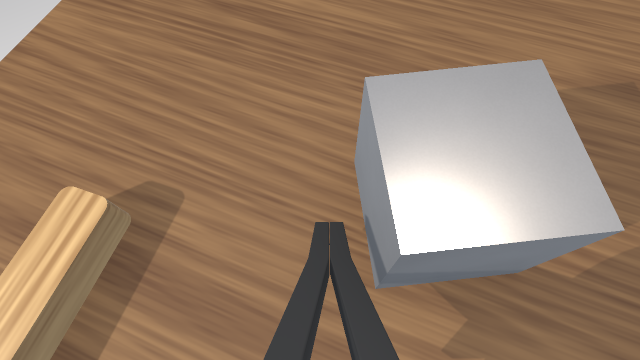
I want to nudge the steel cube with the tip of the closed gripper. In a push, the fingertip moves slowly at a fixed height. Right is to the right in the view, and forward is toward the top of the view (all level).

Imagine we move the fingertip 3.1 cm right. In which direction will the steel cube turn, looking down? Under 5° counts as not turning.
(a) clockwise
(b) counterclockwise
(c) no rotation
b

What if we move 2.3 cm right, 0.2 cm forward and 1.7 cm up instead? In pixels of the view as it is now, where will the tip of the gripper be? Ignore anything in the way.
[389, 212]

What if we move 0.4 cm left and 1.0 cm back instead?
[318, 254]
